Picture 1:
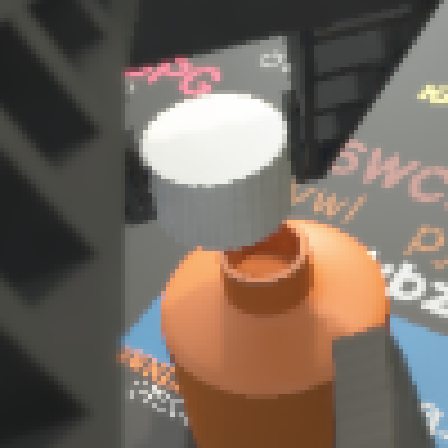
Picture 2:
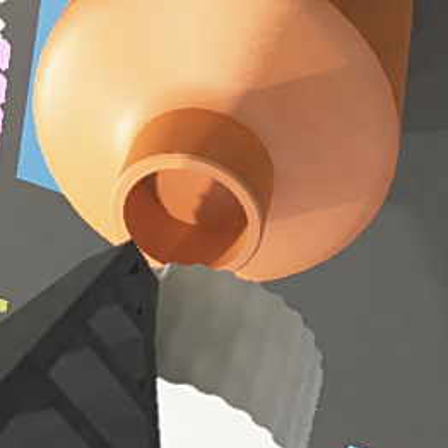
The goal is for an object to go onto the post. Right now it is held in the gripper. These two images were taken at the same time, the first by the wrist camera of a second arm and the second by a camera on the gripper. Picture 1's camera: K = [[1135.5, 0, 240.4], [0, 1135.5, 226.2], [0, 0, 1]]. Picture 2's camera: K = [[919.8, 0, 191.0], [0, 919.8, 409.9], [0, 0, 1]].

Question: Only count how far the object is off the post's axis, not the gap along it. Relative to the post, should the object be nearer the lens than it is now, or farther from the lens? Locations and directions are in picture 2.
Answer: Nearer
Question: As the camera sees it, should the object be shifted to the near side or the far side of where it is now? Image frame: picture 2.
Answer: the near side
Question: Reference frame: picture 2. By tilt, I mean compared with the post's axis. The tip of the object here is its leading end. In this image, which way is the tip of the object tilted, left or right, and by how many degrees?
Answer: Right, 3 degrees
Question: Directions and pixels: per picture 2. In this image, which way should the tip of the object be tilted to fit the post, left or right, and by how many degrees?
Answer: Left, 3 degrees
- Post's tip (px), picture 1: [262, 248]
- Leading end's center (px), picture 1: [225, 203]
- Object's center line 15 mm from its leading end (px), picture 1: [215, 145]
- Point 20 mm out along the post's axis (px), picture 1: [250, 181]
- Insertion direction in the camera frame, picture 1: [0.14, 0.69, 0.71]
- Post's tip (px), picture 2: [185, 222]
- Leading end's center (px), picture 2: [205, 355]
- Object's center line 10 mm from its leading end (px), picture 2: [183, 418]
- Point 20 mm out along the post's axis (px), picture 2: [150, 331]
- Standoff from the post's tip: 0.0193 m
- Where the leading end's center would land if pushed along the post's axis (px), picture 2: [233, 249]
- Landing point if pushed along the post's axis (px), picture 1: [238, 267]
